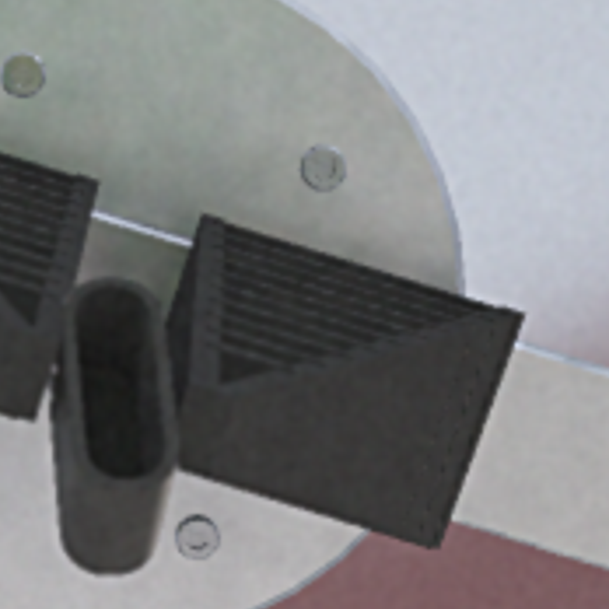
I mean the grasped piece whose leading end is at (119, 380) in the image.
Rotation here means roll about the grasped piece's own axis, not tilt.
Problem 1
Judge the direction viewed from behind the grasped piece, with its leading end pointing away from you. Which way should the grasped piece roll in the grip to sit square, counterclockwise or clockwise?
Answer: Counterclockwise

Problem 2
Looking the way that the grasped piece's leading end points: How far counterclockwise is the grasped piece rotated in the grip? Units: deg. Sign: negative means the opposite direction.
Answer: -19

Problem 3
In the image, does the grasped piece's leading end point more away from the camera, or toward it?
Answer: Toward

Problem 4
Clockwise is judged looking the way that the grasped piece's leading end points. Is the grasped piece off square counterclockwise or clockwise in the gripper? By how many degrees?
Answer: 19° clockwise

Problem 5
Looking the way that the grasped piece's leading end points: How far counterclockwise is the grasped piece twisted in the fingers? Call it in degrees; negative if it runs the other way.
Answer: -19
